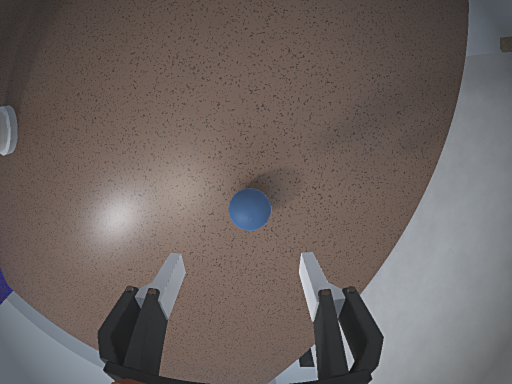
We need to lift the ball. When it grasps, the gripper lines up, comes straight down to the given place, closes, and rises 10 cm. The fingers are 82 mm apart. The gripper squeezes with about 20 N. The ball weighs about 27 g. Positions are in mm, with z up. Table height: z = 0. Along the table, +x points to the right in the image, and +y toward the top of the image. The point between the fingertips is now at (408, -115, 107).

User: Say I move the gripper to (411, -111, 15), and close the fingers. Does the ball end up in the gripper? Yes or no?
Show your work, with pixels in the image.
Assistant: Open fingertips: (209, 206) and (286, 205)
Their height above the table: 15 mm
Way in: clear.
The fingers overlap it by 29 mm from their tips.
Width at the pads: 43 mm
Once gripped, the pads press on it head-on.
Weight: about 27 g
Center of mass: (249, 209), 1 mm horizontally from the middle of where it's gripped
The pads can hold that.
Answer: Yes

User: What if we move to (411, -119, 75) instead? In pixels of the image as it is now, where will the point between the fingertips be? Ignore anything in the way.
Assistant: (247, 243)

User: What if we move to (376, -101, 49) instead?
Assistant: (208, 210)
